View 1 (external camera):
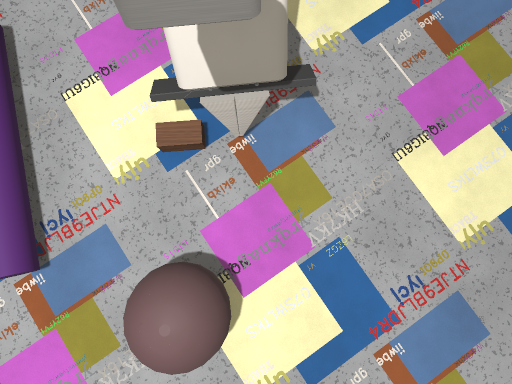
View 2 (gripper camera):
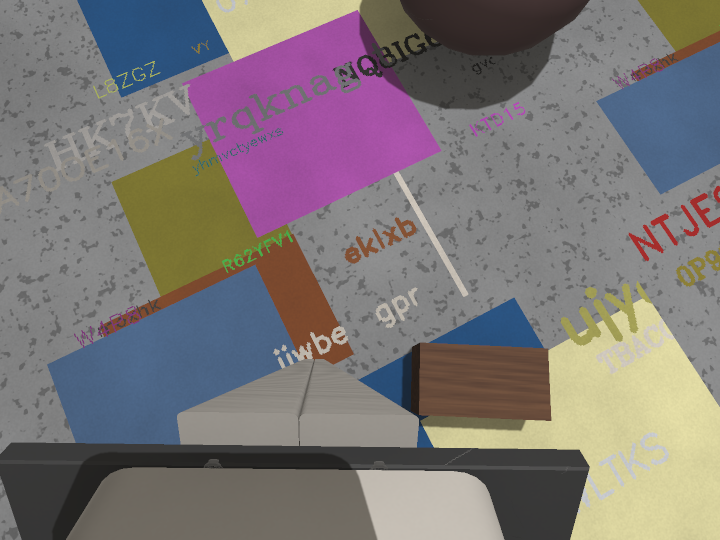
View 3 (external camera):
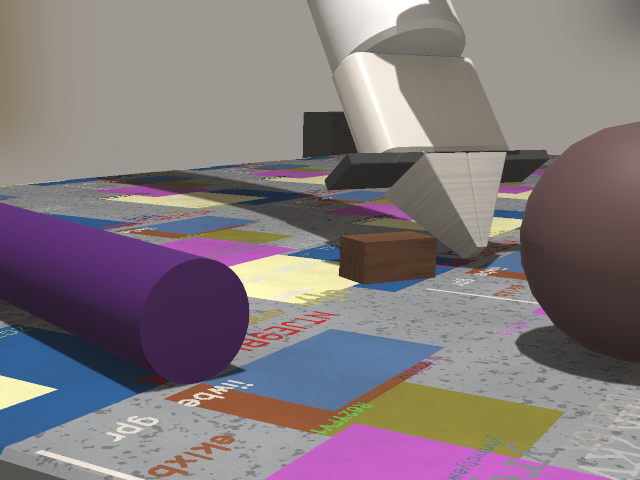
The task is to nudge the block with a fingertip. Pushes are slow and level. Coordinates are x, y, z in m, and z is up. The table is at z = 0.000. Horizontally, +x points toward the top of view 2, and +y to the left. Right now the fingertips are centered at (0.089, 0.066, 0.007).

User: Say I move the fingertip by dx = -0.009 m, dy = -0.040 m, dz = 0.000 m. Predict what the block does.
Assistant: It slides, and turns counterclockwise by about 30° (seen from above).

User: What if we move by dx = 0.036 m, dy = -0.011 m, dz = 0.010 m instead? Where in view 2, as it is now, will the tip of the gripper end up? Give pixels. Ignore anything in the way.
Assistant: (352, 252)

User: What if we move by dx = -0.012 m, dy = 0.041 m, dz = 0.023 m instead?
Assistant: (147, 421)
